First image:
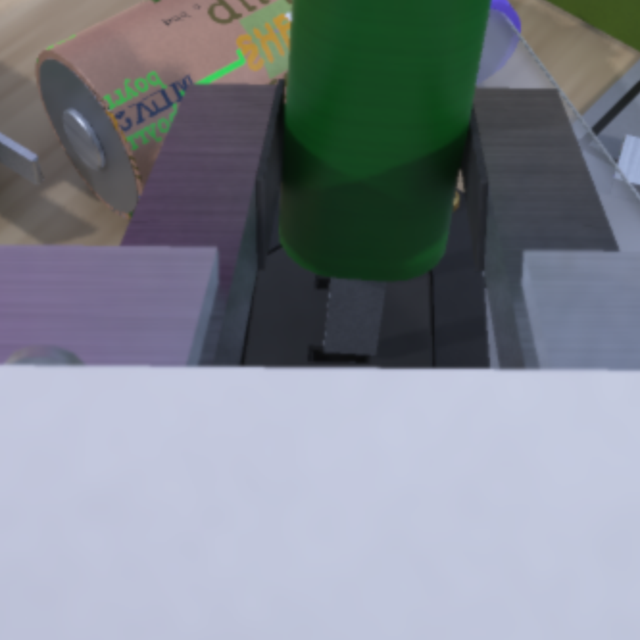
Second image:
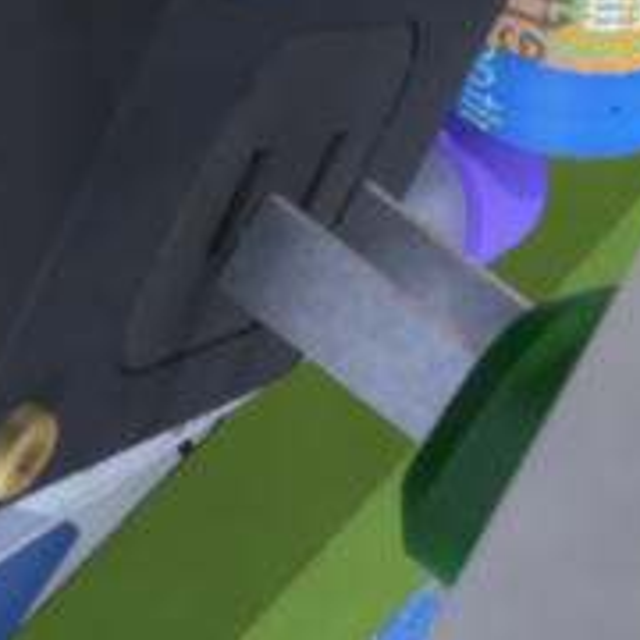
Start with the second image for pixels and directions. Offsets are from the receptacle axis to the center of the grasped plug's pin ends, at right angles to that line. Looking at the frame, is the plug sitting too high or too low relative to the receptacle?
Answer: Too low
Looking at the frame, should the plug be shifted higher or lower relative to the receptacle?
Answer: Higher
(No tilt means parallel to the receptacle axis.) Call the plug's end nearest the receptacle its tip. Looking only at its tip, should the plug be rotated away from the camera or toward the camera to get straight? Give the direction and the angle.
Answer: Toward the camera, 4°
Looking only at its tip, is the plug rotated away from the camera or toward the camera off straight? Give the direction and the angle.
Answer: Away from the camera, 4°
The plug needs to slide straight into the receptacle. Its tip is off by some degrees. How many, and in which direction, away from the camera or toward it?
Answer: 4 degrees, away from the camera.
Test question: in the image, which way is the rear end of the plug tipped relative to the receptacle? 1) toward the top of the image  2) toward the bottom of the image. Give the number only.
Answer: 2
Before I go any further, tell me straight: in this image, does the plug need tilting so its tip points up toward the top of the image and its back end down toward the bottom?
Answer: No
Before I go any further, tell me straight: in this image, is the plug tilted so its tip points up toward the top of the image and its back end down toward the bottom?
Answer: Yes
